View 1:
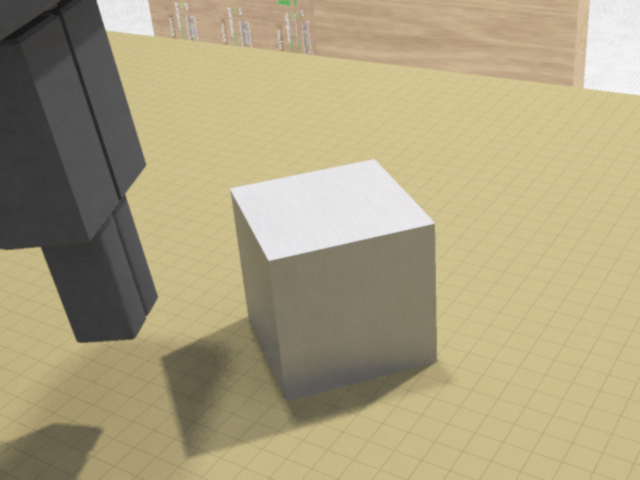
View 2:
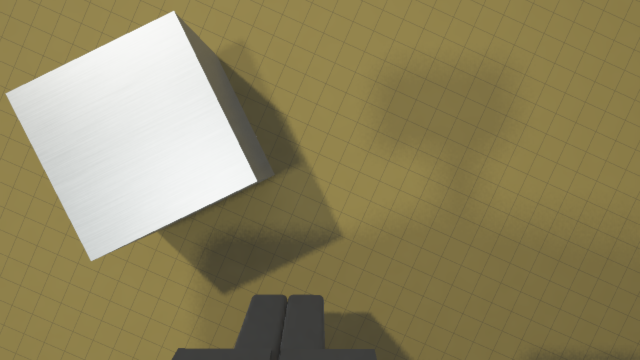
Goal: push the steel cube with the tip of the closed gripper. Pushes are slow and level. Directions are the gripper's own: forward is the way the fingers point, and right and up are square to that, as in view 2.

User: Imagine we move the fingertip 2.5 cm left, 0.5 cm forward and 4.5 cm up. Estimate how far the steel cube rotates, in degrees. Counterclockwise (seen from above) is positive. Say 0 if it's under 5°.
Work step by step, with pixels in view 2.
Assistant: The push goes from (287, 321) to (207, 178).
In view 2, it goes mostly up.
The center of mass is at (163, 141). Projected to the push's height, it's at (153, 140).
The push's line passes right of the center of mass.
Pushing up, right of the center of mass, turns it counterclockwise.
Answer: 7
